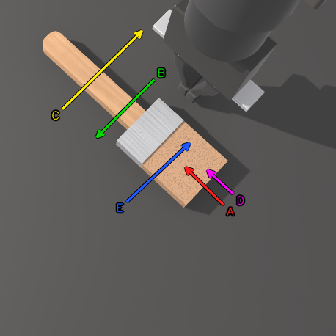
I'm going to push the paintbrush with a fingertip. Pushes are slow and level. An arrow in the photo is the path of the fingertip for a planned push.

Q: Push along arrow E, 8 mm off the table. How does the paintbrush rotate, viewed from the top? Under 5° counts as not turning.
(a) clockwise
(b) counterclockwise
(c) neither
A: b
